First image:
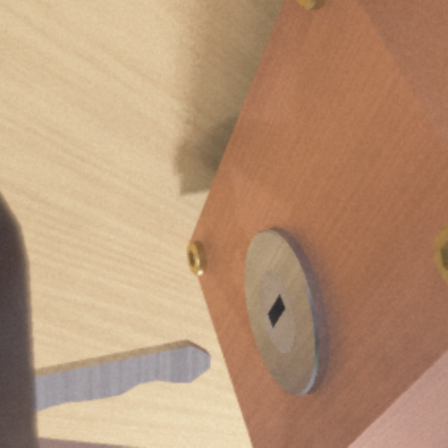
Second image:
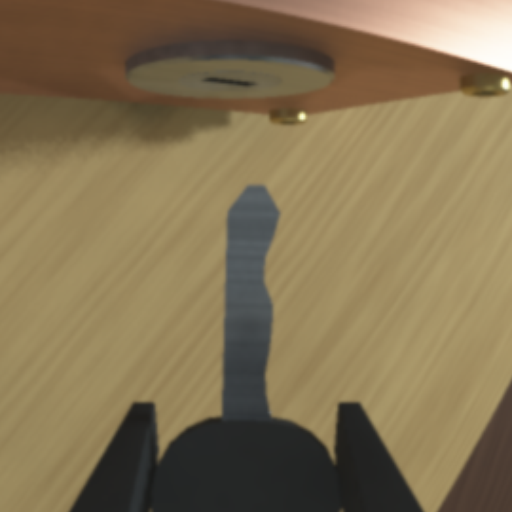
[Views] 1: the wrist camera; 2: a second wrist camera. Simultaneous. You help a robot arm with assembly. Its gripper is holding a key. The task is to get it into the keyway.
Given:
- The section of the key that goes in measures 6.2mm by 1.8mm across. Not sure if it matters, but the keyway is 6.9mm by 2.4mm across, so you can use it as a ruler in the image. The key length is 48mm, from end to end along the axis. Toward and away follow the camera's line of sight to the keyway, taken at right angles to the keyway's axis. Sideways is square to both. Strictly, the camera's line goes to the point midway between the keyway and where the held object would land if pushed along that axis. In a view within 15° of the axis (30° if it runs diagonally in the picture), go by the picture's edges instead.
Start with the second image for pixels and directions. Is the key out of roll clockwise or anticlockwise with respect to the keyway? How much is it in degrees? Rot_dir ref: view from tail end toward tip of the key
anticlockwise, 35 degrees
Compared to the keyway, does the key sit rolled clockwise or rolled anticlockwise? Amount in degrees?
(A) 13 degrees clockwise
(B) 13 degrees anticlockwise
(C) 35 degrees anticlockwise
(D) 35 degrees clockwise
C
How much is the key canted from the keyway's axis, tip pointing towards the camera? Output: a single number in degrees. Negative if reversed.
-1
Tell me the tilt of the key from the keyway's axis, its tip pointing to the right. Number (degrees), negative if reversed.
2
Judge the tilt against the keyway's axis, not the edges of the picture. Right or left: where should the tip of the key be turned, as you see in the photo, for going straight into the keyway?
left
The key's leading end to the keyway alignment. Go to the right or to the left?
left
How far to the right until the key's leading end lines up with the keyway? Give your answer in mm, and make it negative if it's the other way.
-3.0
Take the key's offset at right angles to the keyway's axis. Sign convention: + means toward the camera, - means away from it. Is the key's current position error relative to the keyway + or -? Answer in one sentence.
The error is +.
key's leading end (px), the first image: [208, 358]
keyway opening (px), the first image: [276, 311]
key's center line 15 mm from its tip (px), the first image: [107, 379]
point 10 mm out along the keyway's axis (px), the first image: [215, 323]
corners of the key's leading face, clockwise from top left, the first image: [206, 349], [211, 355], [210, 367], [205, 360]
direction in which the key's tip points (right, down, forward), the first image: [0.93, -0.06, 0.36]
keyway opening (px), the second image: [230, 81]
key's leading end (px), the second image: [256, 185]
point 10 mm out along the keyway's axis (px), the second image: [229, 165]
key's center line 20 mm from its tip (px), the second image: [250, 363]
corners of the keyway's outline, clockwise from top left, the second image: [199, 80], [210, 76], [259, 83], [247, 86]
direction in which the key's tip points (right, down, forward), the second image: [0.03, -1.00, -0.04]
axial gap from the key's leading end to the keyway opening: 12.5 mm
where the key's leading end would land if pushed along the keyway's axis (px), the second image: [256, 75]
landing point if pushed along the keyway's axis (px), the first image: [286, 341]
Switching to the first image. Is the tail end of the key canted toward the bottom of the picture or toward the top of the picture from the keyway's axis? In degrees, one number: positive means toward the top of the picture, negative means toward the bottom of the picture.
1
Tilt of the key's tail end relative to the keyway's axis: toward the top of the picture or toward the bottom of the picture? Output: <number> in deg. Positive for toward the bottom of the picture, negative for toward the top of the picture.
-1
